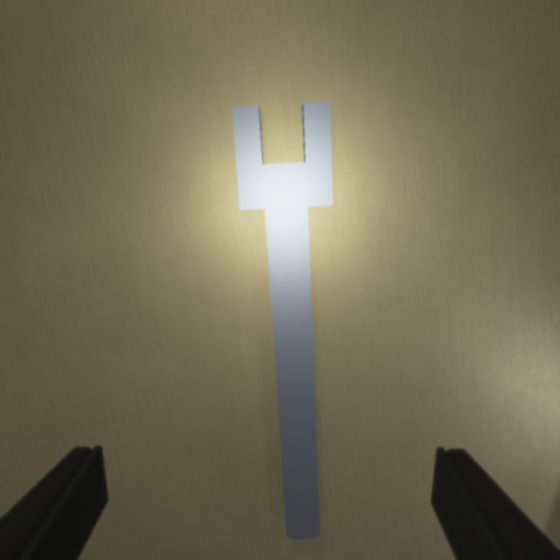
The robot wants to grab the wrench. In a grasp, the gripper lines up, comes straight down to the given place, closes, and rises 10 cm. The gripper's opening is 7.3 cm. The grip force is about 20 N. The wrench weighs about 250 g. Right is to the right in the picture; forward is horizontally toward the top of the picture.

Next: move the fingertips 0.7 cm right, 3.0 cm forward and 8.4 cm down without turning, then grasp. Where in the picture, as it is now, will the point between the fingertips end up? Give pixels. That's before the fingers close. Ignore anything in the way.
(292, 263)

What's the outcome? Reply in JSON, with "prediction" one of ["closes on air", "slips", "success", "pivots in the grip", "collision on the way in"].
{"prediction": "success"}

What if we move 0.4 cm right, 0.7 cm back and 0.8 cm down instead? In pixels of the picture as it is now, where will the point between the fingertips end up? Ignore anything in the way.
(287, 472)

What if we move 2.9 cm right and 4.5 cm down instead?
(363, 377)

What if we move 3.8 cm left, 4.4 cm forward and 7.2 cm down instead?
(169, 231)

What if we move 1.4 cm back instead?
(269, 525)

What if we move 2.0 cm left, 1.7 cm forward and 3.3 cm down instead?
(204, 343)

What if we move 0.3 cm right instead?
(283, 473)
